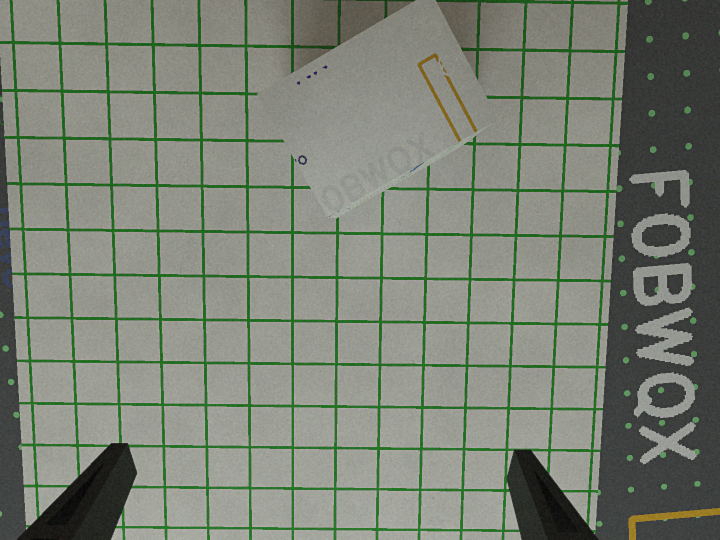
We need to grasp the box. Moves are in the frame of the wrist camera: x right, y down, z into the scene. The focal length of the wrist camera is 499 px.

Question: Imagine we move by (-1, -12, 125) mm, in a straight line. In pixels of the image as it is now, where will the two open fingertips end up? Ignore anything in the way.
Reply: (256, 328) and (426, 331)

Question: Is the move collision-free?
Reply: Yes.

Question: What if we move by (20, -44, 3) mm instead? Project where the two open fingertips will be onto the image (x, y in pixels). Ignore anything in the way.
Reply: (232, 245) and (600, 251)

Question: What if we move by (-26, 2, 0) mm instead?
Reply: (5, 467) and (383, 473)
